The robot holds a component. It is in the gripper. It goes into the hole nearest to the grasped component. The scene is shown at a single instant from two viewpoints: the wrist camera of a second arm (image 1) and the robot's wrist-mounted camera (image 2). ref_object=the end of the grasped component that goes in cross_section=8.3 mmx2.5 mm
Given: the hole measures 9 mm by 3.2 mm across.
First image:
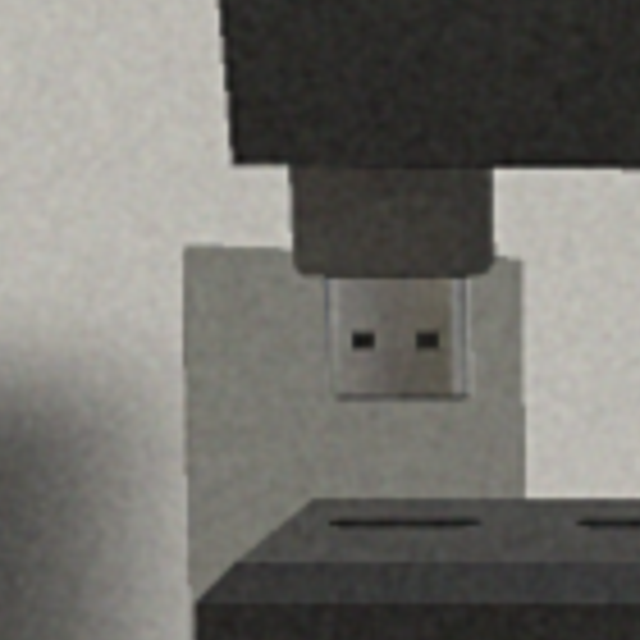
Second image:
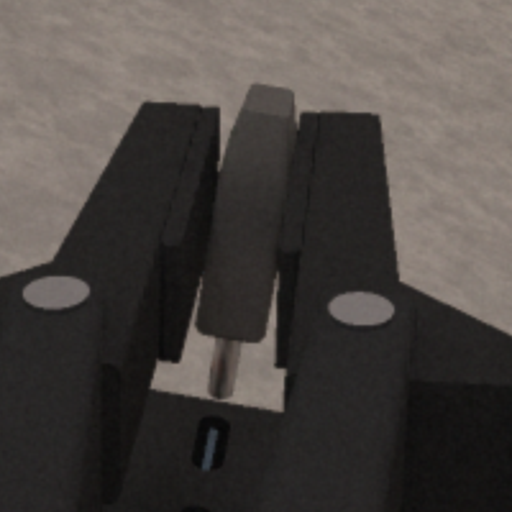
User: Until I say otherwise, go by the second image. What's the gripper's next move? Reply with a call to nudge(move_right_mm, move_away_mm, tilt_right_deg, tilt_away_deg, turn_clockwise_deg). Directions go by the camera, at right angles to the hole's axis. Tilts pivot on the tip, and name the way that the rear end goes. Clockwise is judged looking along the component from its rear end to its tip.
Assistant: nudge(0.0, 0.0, 0, 0, 0)

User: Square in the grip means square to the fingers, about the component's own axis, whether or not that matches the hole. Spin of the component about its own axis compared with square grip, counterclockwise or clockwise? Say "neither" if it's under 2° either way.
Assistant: neither
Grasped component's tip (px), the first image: [400, 397]
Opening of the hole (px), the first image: [405, 522]
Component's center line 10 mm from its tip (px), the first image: [394, 219]
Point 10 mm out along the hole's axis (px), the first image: [399, 349]
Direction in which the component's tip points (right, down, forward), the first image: [0.00, 0.97, 0.24]
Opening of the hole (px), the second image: [211, 442]
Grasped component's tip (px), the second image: [223, 376]
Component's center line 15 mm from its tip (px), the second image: [246, 235]
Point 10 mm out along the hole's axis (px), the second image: [227, 351]
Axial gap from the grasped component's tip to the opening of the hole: 0.007 m
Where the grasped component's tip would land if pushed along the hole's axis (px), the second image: [211, 442]
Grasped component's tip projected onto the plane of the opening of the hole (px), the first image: [405, 522]
